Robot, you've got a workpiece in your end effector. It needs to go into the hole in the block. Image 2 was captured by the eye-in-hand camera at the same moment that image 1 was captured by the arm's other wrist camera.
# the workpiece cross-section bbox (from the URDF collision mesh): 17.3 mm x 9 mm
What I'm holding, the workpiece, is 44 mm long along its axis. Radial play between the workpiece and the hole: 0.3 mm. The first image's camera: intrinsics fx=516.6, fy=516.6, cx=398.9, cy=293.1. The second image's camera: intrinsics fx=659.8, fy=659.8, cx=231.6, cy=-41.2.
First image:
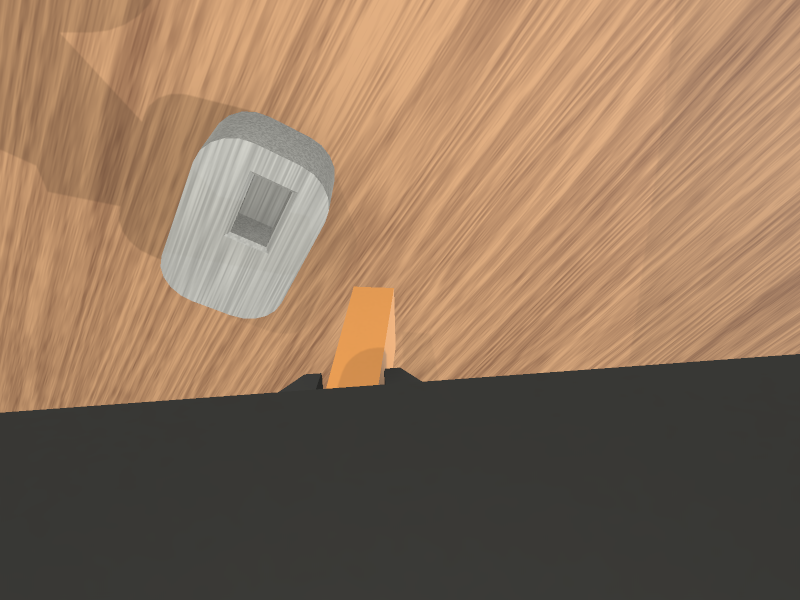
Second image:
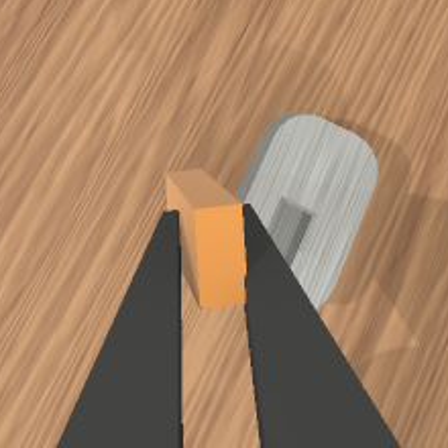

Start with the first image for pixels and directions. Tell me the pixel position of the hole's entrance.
(259, 214)
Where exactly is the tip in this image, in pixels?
(375, 318)
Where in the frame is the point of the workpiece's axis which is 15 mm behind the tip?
(366, 363)
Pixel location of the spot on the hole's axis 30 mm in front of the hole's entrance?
(229, 289)
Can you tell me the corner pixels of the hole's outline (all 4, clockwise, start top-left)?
(253, 176), (291, 194), (265, 249), (229, 234)
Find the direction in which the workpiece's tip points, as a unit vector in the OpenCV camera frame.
[0.08, -0.59, 0.81]
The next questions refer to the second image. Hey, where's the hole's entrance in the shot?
(285, 239)
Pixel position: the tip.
(185, 206)
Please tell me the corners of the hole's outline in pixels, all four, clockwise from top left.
(283, 201), (313, 216), (287, 278), (256, 263)
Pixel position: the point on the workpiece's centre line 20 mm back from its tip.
(199, 225)
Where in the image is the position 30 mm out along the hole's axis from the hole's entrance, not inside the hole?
(310, 266)
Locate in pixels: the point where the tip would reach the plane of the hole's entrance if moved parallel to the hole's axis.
(181, 193)
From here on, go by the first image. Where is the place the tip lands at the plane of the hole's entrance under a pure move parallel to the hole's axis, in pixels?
(377, 262)
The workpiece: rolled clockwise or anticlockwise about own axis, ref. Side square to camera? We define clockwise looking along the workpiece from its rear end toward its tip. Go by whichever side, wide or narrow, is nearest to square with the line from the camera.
Anticlockwise
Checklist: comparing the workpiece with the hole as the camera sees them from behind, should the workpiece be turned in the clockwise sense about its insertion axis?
Yes
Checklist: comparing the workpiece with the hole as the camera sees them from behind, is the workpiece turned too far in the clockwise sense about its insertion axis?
No
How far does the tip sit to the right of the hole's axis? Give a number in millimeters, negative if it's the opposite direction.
31
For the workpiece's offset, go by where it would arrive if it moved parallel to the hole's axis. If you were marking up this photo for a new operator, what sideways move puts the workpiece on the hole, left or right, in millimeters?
Left, 31 mm
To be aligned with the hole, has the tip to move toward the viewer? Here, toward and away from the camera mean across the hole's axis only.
Yes
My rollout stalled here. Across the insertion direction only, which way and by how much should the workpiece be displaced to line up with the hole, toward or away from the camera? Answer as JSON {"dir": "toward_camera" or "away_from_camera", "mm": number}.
{"dir": "toward_camera", "mm": 7}
